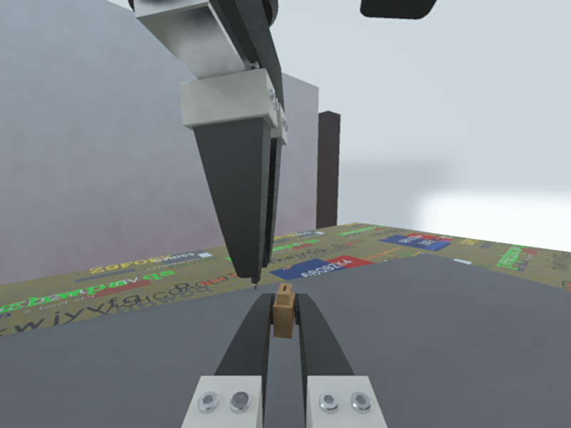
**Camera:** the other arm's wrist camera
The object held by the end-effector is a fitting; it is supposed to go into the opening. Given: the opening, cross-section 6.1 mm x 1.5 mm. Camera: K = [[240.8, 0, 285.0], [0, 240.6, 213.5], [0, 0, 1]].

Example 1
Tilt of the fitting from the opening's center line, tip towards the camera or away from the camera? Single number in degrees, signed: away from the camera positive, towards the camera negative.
8

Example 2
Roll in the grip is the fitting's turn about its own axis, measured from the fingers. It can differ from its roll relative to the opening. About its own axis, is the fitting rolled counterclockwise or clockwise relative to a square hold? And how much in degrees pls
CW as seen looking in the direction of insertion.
Can't tell exactly from this view: probably between 19° clockwise and 21° counterclockwise. I'd look again from closer, or from another side.

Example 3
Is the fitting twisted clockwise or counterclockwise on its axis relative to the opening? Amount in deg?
Can't tell exactly from this view: probably between 16° clockwise and 24° counterclockwise. A closer look or another angle would help.
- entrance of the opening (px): (284, 288)
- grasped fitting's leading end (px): (256, 287)
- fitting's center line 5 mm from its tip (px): (255, 279)

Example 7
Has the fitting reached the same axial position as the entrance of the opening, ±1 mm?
yes
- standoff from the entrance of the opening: 0 mm
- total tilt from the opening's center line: 8°
